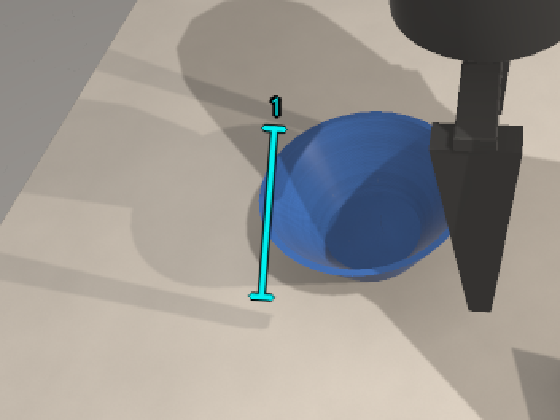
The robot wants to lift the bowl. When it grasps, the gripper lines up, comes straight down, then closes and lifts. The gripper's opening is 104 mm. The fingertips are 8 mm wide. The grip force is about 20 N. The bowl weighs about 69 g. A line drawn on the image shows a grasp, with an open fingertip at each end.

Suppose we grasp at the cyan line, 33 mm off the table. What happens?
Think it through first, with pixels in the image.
Open fingertips: (274, 128) and (261, 296)
Way in: clear.
The fingers overlap it by 8 mm from their tips.
They meet a corner or a slope.
That's too steep for friction to hold.
Answer: It slips out as the fingers close.
